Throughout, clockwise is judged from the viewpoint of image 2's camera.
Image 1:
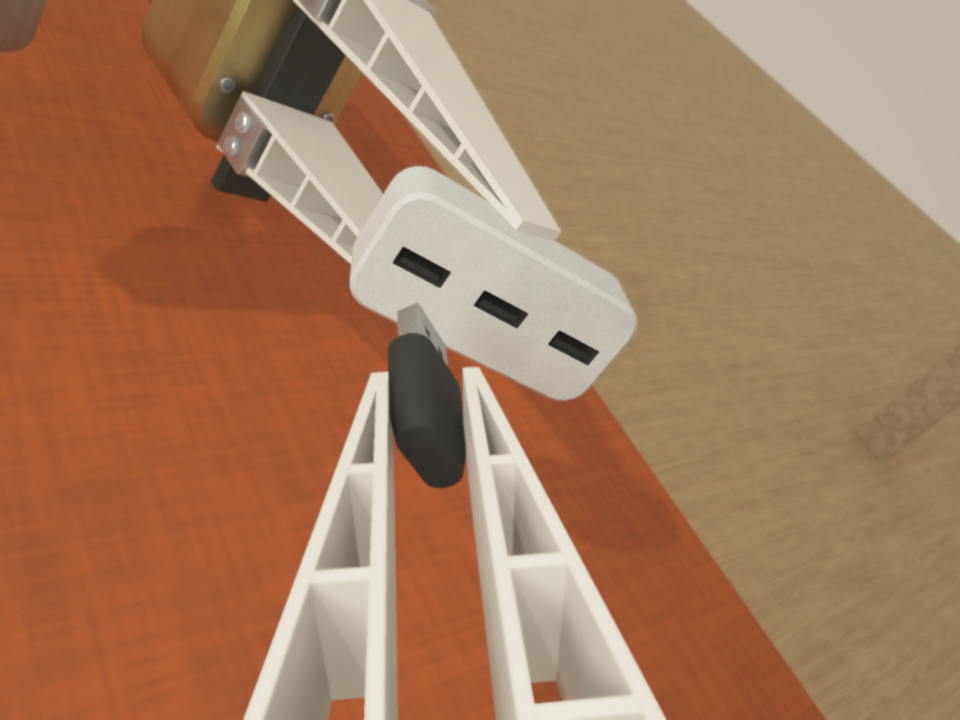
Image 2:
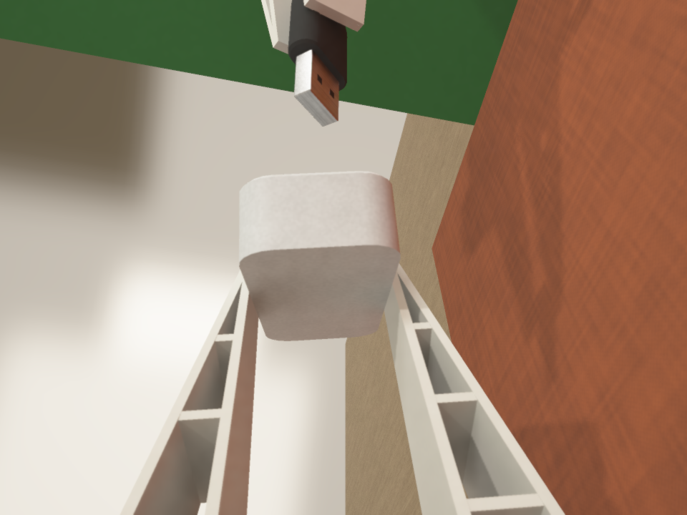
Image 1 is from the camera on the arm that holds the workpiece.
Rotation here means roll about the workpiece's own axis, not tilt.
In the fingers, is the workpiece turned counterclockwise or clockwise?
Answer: clockwise
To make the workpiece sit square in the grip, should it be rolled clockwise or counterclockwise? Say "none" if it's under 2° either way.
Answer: counterclockwise
